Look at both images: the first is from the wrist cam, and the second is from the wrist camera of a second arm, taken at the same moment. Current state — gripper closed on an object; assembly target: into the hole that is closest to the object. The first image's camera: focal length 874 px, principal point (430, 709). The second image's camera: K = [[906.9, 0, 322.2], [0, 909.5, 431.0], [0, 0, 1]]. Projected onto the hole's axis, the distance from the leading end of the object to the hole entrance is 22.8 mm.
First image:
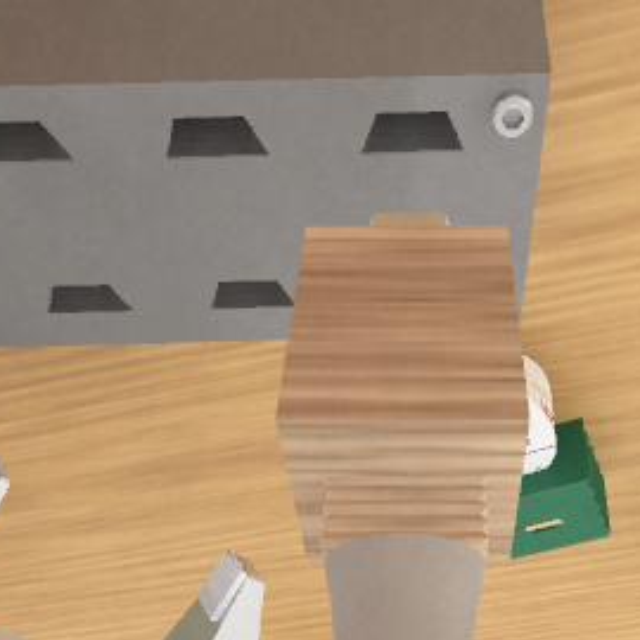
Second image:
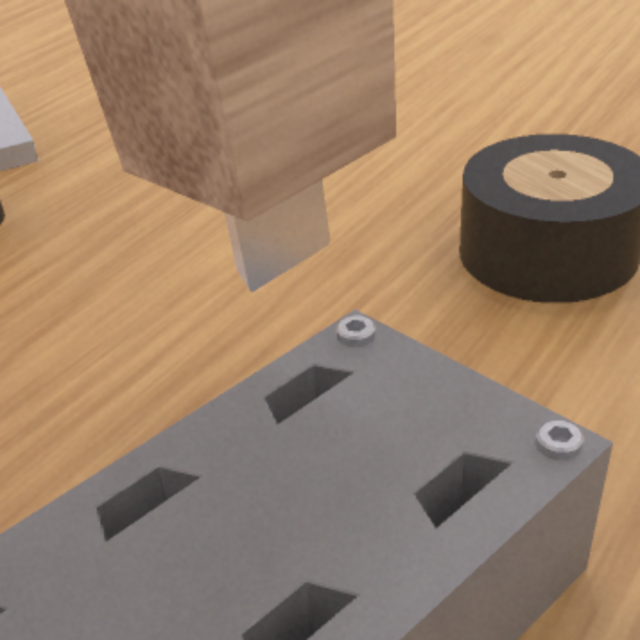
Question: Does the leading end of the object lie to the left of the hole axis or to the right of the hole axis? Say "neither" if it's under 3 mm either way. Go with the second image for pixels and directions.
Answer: neither
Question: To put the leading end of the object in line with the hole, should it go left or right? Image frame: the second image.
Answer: Right
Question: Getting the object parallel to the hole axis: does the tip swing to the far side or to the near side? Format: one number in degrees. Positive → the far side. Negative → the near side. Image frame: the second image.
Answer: 1
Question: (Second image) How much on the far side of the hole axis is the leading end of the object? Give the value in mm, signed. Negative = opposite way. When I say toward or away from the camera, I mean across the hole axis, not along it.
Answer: 0.6
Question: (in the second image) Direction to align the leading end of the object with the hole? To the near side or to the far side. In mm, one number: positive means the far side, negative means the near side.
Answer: -0.6
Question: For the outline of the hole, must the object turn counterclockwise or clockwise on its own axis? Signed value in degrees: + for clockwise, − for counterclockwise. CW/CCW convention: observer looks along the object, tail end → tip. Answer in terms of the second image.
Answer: 0
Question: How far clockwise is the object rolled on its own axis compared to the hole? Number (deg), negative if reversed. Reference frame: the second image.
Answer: 0
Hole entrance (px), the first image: (412, 133)
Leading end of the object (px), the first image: (409, 229)
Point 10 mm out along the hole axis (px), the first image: (414, 177)
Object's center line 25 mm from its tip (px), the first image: (408, 353)
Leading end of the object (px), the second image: (278, 262)
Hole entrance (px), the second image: (302, 388)
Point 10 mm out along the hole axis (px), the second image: (297, 337)
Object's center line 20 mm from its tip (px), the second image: (253, 126)
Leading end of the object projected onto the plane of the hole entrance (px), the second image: (291, 387)
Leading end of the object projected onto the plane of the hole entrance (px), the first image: (405, 123)
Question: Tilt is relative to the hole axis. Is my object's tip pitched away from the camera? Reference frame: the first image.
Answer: Yes.
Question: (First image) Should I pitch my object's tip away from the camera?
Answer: No.
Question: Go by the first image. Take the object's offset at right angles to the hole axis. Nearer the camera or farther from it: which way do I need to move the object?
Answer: Farther from it.
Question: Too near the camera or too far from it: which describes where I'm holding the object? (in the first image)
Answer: Too near the camera.
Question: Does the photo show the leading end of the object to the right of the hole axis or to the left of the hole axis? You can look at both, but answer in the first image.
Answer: Left
